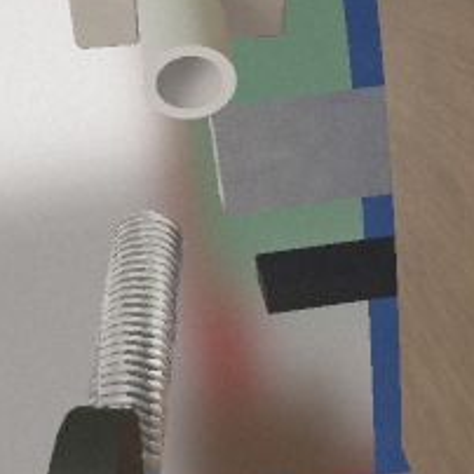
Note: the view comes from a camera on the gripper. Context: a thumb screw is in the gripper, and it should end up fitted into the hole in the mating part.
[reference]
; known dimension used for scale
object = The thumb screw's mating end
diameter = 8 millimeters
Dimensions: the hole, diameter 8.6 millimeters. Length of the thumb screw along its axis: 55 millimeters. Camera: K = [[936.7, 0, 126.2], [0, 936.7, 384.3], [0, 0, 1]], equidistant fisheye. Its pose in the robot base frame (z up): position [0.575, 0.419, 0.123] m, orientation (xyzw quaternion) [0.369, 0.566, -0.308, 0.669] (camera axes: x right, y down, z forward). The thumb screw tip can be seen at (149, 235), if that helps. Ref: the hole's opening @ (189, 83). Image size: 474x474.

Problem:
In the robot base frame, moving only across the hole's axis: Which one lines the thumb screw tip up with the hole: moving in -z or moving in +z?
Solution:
-z
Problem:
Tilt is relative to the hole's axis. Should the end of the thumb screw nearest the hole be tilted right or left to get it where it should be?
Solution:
left
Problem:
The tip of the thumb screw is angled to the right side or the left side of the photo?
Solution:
It is angled to the right side.
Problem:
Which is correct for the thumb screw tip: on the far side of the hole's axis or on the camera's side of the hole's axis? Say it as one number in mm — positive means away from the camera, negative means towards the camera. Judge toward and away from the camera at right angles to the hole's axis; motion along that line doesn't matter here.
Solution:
+3
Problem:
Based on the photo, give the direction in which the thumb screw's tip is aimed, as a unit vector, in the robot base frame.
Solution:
[-0.28, -0.95, -0.16]
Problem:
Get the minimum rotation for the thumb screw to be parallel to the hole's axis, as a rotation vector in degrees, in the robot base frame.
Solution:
[-6, 3, -7]
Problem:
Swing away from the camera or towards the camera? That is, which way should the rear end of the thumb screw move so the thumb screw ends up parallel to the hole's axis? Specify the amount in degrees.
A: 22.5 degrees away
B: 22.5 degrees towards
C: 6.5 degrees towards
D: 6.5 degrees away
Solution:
D
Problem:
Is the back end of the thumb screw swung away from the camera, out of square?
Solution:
No
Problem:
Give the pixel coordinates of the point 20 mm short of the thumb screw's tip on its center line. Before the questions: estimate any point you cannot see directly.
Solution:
(131, 369)
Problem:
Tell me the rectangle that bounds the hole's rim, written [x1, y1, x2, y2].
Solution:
[155, 56, 223, 109]
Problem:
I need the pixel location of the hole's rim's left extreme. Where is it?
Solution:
(155, 86)
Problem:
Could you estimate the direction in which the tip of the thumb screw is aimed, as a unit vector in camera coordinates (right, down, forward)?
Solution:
[0.10, -0.76, 0.64]
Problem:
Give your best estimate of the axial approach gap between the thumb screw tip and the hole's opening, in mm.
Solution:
23
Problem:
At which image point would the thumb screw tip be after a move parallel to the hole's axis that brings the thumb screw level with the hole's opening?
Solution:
(142, 107)
